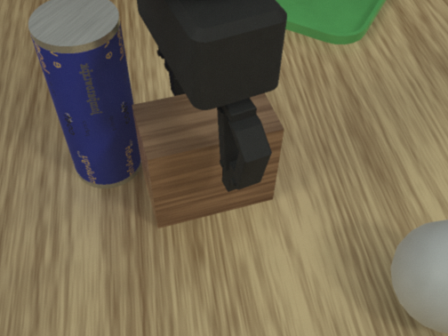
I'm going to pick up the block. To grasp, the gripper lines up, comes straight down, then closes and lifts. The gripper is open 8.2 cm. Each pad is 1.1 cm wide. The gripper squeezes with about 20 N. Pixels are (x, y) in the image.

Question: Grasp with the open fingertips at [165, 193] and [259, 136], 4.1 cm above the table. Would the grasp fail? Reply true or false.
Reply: true
